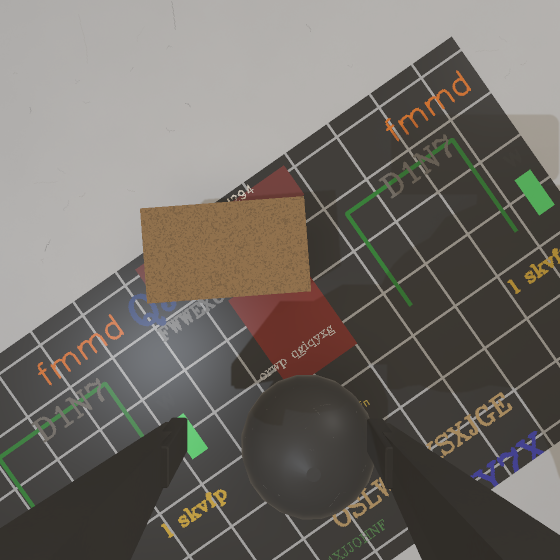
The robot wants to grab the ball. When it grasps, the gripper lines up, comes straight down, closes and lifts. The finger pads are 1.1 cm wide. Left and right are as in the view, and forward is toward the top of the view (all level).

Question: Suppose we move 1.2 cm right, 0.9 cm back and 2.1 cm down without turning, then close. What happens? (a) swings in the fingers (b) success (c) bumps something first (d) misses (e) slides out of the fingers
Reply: b
